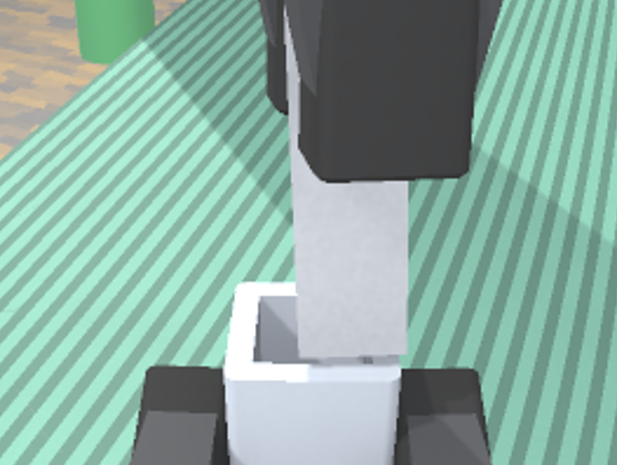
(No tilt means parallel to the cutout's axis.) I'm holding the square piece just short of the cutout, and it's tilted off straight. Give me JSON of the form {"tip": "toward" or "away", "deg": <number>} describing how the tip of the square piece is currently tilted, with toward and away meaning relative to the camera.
{"tip": "toward", "deg": 8}

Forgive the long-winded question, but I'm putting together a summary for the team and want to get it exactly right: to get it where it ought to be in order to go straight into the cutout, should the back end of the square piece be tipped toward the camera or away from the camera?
Toward

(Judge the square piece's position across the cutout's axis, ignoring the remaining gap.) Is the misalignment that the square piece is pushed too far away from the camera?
No

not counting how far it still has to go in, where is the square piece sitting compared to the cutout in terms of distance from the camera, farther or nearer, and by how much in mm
nearer, 1.6 mm

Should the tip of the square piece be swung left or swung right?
It should be swung left.

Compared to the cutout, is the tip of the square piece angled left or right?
Right.

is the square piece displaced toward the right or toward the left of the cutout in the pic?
toward the right

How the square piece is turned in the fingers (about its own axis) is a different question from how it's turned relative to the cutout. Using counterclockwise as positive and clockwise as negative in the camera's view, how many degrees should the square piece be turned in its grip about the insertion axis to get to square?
+10°

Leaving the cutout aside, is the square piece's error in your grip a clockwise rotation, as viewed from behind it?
Yes

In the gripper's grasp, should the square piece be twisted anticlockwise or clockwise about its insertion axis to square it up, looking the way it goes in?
Anticlockwise
